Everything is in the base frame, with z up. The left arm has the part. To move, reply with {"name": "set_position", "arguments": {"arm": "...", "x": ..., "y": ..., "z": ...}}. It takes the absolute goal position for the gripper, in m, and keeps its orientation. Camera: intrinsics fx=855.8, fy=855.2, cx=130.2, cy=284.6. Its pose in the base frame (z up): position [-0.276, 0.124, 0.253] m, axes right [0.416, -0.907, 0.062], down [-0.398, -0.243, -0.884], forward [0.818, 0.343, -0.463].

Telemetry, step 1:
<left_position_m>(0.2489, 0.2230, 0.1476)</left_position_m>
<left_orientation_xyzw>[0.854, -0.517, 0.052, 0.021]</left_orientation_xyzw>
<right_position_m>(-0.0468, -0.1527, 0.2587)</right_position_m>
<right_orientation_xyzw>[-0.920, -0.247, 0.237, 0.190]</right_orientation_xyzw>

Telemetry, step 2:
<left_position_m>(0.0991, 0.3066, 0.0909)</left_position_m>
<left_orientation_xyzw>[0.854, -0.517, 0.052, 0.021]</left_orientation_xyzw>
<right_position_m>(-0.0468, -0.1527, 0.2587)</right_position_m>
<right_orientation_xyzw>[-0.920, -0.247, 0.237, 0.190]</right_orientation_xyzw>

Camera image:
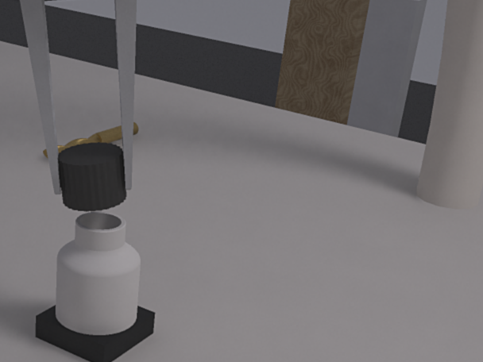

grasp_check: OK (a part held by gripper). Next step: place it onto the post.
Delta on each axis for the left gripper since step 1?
(-0.1498, 0.0836, -0.0567)
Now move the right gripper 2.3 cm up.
{"name": "set_position", "arguments": {"arm": "right", "x": -0.0468, "y": -0.1527, "z": 0.2817}}
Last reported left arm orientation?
[0.854, -0.517, 0.052, 0.021]
